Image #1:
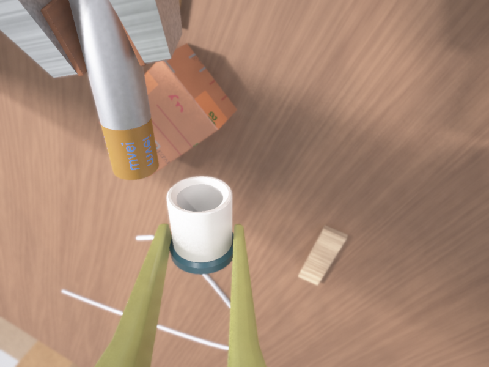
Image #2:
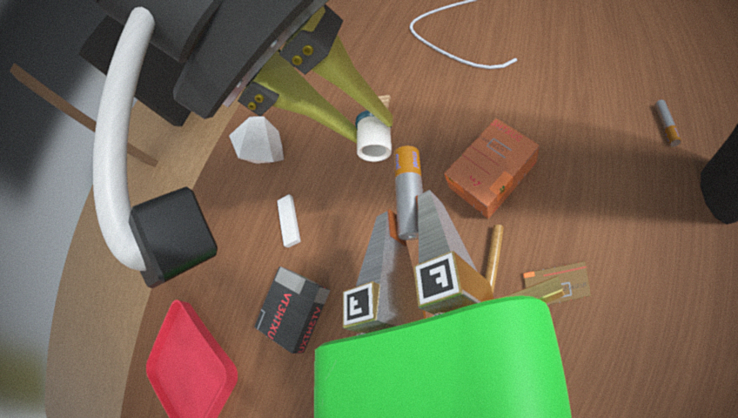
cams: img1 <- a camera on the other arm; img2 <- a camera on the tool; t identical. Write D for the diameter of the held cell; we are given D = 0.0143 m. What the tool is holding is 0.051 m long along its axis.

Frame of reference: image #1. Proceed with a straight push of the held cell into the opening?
No. Move the held cell 18.7 mm to the right and 9.6 mm nearer to the camera. Then guide it straight in.
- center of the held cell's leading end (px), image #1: x=136, y=168
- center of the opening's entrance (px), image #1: x=199, y=193
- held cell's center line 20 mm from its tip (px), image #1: x=124, y=109
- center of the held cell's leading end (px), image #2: x=406, y=152
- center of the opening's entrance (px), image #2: x=374, y=153
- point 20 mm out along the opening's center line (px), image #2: x=374, y=182
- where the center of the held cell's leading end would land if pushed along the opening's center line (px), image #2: x=405, y=143
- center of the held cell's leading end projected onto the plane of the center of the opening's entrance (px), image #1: x=139, y=184
